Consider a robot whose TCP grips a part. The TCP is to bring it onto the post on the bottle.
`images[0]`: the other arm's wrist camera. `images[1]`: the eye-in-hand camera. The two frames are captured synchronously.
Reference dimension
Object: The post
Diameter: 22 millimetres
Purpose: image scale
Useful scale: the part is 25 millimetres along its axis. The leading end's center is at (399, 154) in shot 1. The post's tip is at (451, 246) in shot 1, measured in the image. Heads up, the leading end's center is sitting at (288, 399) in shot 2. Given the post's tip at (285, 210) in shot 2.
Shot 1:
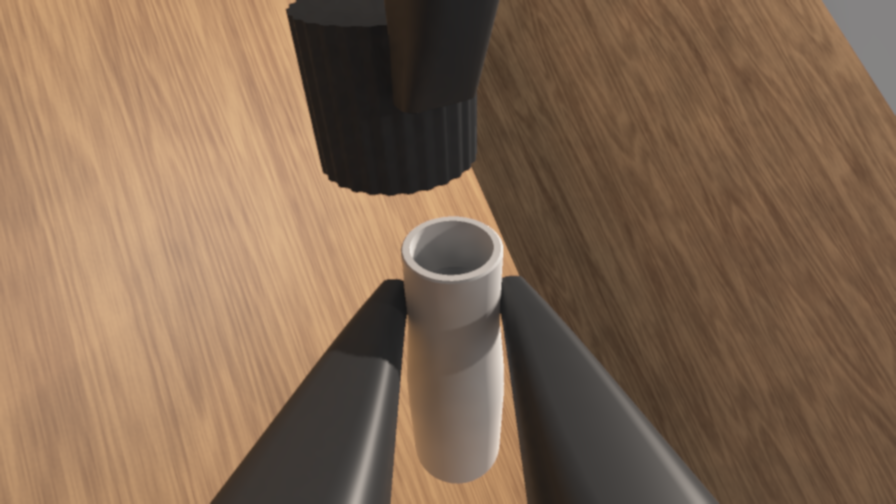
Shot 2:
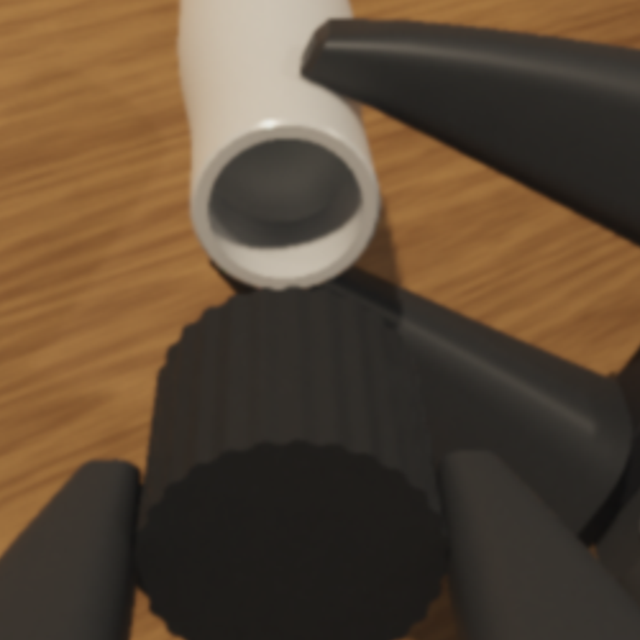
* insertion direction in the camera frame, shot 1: [0.02, 0.76, 0.65]
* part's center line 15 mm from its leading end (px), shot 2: (290, 492)
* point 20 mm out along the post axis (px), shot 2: (295, 299)
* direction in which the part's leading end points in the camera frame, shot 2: [-0.03, -0.56, 0.83]
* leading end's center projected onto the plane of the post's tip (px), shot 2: (277, 280)
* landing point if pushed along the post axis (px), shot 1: (409, 257)

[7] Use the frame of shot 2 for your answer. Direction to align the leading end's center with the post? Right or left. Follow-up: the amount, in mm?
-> 2 mm right

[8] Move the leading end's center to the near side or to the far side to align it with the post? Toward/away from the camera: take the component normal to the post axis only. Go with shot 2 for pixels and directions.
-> near side

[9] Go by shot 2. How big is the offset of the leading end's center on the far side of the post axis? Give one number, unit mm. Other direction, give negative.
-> 9

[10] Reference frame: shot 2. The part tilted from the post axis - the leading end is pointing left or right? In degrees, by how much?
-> 2° right

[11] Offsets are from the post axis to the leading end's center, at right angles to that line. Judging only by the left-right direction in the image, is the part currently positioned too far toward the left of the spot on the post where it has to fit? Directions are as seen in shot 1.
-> Yes
